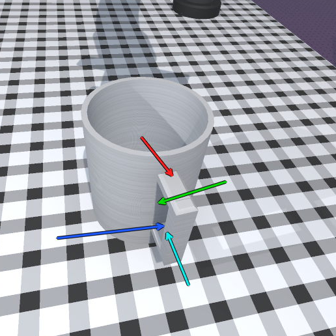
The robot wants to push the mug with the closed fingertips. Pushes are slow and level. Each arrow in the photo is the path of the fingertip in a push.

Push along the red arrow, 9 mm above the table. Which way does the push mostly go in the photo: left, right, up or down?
down

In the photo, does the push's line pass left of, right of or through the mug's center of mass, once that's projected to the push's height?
Right of it

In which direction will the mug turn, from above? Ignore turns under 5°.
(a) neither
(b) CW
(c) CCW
b
